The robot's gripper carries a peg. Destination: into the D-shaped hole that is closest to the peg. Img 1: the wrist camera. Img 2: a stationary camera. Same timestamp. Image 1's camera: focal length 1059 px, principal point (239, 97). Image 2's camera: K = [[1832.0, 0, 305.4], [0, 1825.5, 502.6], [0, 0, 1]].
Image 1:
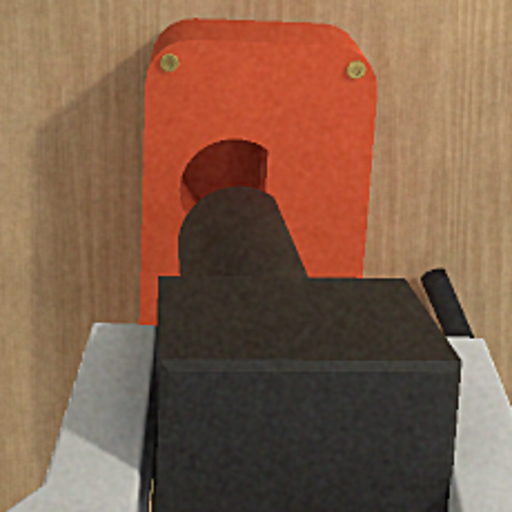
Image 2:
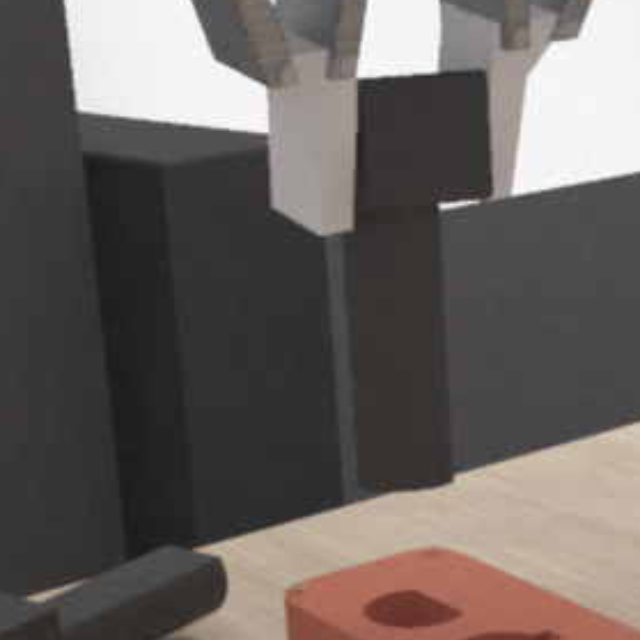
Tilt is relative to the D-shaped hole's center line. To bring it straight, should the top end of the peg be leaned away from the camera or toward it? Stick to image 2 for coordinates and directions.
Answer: Lean it 5 degrees toward the camera.

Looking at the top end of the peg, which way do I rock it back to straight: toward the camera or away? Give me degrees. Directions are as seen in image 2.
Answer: Toward the camera, 5°

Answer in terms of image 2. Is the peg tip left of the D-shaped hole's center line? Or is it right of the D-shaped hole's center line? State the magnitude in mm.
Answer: Left, 0.1 mm

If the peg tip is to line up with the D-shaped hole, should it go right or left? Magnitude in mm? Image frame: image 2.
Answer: Right, 0.1 mm

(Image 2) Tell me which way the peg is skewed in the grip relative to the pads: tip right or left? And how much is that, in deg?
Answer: Left, 4°
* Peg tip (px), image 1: (237, 244)
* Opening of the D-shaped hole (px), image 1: (234, 191)
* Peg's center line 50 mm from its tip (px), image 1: (263, 340)
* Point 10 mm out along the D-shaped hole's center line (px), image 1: (235, 205)
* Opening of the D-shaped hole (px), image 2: (414, 608)
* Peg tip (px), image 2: (406, 480)
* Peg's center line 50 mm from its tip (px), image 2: (394, 279)
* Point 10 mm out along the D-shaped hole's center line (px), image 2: (412, 571)
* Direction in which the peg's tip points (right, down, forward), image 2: [0.07, 0.97, 0.23]
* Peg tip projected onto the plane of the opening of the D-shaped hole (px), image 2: (414, 607)
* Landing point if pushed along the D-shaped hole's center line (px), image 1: (234, 190)
